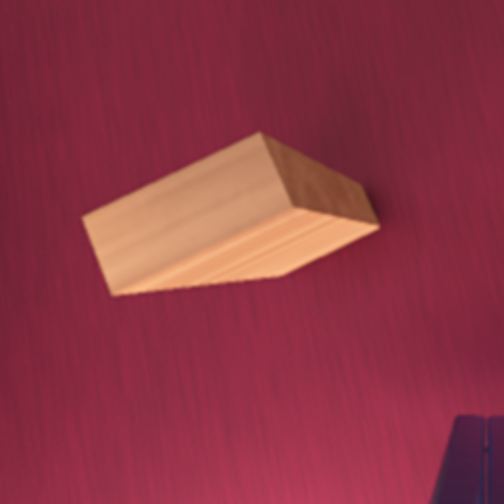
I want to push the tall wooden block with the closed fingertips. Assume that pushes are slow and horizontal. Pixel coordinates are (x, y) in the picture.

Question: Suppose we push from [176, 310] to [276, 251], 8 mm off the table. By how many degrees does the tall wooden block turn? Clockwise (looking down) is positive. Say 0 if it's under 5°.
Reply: 0
